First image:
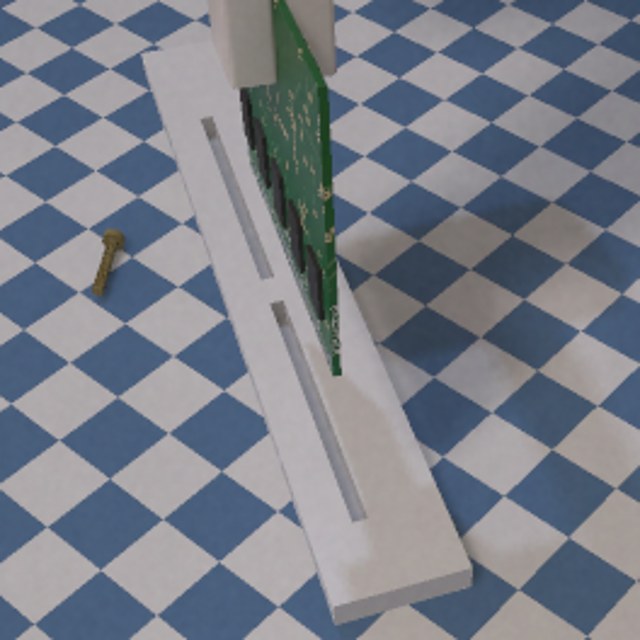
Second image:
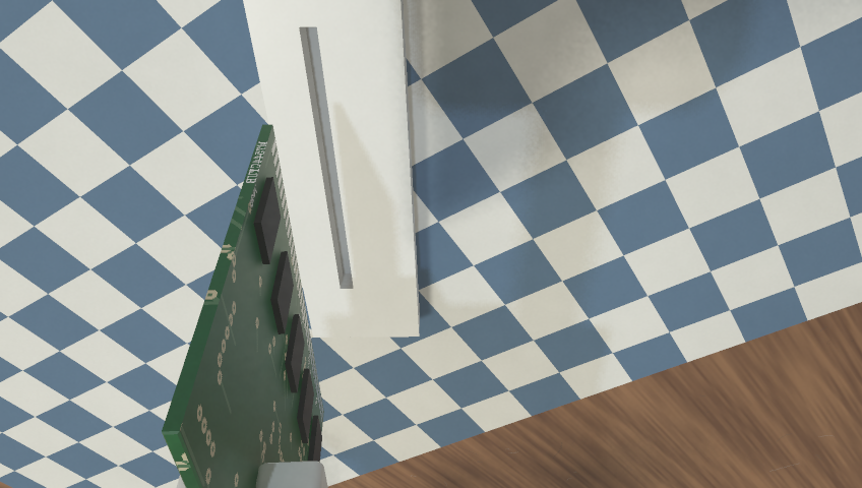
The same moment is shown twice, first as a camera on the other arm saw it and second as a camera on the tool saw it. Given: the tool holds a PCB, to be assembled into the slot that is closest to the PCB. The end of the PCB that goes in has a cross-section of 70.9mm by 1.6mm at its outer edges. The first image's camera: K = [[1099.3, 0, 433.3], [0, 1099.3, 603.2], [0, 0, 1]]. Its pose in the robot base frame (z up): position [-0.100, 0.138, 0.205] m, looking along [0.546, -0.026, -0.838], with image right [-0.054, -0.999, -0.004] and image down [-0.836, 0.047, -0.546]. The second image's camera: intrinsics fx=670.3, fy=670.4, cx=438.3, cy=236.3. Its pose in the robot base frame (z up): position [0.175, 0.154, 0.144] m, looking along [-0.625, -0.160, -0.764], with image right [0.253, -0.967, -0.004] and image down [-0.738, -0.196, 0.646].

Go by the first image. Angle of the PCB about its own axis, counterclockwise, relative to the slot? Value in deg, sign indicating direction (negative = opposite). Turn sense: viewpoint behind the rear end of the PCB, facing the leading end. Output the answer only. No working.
-1
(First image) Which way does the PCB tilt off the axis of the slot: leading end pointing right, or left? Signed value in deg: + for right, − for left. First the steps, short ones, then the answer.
Leading end at x=291, y=261
30 mm back along its center line: x=280, y=123
If it were straight, that would be at x=273, y=127
The difference has a component of 7.3 px right
At about 5.53 px/mm, that's 7.3 / 5.53 = 1.3 mm
Its rear end leans asin(1.3 / 30) = 2° that way, so its leading end points left
Answer: -2
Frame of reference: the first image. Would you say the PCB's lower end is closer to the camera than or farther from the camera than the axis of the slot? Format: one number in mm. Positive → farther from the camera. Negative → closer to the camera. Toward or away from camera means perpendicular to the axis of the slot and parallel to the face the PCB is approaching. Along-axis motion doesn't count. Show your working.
The first image: leading end at x=291, y=261, slot at x=315, y=403
The second image: leading end at x=298, y=292, slot at x=330, y=177
Let g be the gap along the axis, d the offset away from the first image's camera, and s the offset to the right in the first image
s ≈ -0.9 mm
In the first image it looks 28.8 mm out along the axis: 0.69 g + 0.72 d = 28.8
In the second image it looks 22.3 mm out along the axis: 0.59 g - 0.8 d - 0.1 s = 22.3
Solving: g = 40.0 mm, d = 1.7 mm
Answer: 1.7
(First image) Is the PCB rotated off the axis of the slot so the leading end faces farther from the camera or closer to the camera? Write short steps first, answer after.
If it were straight, the PCB would be seen about 51° from end-on
It's seen about 53° from end-on
Its rear end leans 53 - 51 = 2° farther from the camera, so its leading end points closer to the camera
Answer: Closer
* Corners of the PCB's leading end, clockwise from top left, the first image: x=251, y=168, x=258, y=167, x=339, y=370, x=331, y=372
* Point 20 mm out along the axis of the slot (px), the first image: x=306, y=339
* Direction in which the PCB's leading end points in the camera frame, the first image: [-0.03, 0.58, 0.81]
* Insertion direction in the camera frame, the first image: [0.00, 0.55, 0.84]
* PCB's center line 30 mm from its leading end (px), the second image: x=275, y=427
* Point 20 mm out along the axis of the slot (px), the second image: x=318, y=232
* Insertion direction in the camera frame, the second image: [0.00, -0.65, 0.76]
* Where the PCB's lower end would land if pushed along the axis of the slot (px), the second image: x=326, y=171
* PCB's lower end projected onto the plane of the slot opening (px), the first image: x=310, y=398
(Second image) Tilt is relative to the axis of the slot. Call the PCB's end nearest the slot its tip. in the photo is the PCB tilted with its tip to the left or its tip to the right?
left
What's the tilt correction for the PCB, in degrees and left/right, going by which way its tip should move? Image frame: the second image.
2° right
